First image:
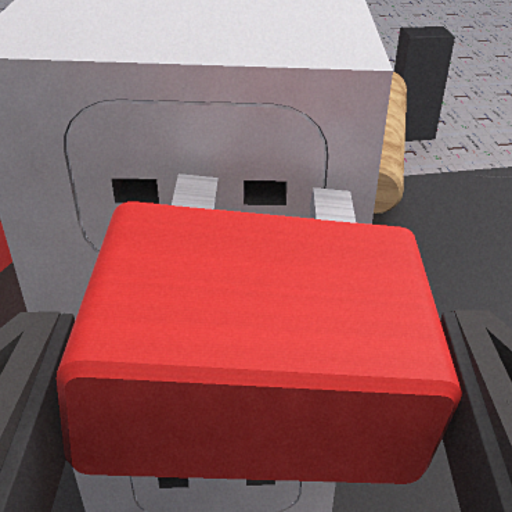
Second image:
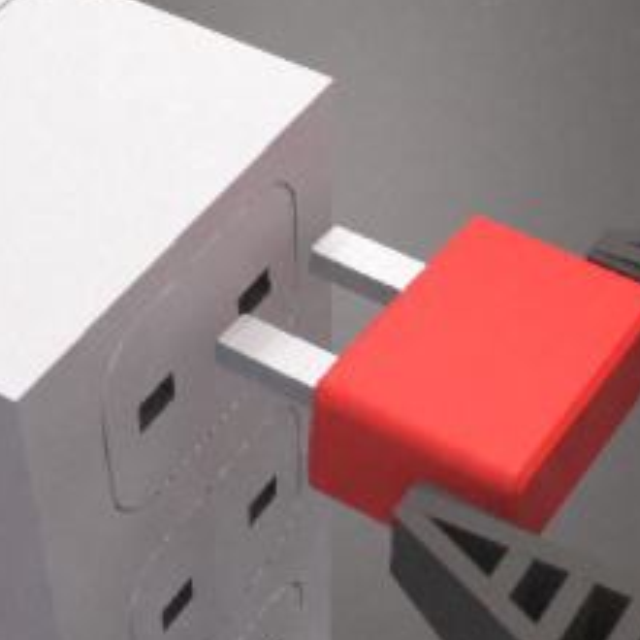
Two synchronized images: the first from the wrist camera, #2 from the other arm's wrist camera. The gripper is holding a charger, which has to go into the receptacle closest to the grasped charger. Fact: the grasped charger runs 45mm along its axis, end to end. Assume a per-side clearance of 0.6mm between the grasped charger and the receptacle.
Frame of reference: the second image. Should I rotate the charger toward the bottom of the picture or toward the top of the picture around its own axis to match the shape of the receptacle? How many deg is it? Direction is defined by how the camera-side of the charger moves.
Down, 6°

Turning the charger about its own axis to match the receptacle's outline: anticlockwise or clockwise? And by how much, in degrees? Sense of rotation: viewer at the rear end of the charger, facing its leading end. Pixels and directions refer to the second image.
Anticlockwise, 6°

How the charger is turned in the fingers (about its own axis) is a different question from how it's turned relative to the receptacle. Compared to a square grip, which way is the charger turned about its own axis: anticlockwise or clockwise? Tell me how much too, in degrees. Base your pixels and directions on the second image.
Clockwise, 6°

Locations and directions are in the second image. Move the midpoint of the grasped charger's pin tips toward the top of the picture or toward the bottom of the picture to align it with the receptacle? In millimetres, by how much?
Down, 10.5 mm

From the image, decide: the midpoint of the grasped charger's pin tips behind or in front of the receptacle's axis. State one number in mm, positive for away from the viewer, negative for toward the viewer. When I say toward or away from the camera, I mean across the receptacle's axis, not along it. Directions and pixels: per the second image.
4.3

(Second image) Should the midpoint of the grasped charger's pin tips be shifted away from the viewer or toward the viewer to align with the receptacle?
Toward
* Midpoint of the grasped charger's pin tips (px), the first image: x=264, y=190
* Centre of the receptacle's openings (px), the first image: x=201, y=192
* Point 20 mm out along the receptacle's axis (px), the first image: x=188, y=271
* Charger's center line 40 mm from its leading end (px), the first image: x=261, y=394
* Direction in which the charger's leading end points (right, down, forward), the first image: [-0.07, -0.57, 0.82]
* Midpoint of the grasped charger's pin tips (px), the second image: x=275, y=290
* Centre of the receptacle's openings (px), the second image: x=206, y=347
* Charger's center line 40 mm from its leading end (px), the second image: x=549, y=417
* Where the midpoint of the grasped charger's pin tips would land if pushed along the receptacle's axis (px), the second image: x=253, y=280
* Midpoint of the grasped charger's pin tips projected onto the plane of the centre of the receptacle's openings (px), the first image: x=264, y=179

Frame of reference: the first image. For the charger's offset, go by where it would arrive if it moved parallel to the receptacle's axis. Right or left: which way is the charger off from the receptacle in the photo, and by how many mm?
Right, 10.6 mm

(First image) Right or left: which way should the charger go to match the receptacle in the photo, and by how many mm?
Left, 10.6 mm

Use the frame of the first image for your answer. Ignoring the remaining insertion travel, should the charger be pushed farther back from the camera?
Yes.

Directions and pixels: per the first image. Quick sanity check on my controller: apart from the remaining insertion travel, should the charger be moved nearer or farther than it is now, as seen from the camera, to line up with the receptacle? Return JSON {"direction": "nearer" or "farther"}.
{"direction": "farther"}
